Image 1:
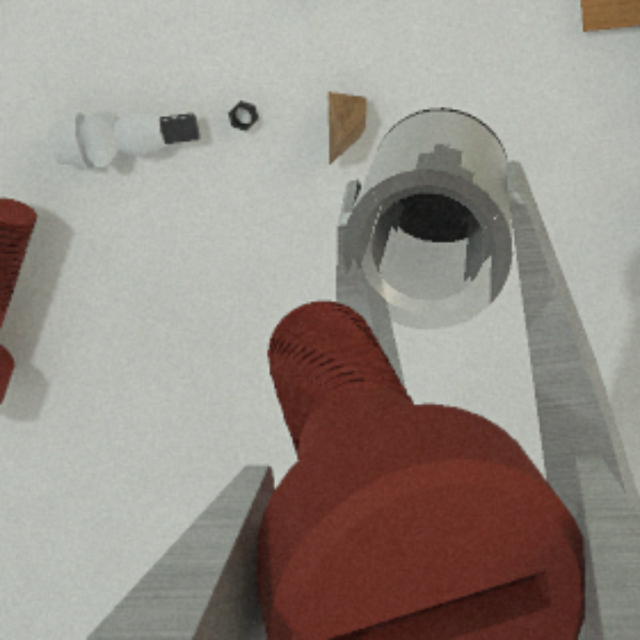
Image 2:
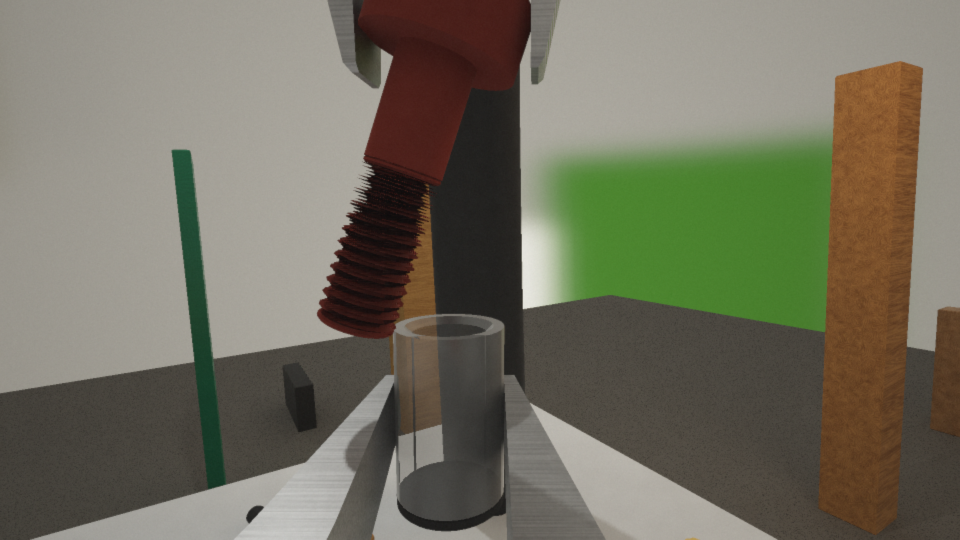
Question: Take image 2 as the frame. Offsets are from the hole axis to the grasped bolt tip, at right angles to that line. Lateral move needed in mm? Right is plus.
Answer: 24.4 mm

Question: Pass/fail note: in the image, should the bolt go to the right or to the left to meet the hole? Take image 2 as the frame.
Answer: To the right

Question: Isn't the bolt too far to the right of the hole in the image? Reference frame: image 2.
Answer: No

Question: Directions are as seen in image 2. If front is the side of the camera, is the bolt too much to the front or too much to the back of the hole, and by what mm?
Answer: Too much to the front, 10.9 mm.

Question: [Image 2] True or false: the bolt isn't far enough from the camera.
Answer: True

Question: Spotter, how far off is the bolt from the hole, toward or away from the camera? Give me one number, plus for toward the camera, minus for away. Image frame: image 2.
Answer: +10.9 mm

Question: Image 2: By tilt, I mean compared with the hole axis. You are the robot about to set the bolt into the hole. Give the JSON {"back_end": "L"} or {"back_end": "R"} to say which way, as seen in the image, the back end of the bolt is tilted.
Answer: {"back_end": "R"}

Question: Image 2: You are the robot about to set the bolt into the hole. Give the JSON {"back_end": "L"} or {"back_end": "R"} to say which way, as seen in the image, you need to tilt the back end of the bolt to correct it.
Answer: {"back_end": "L"}
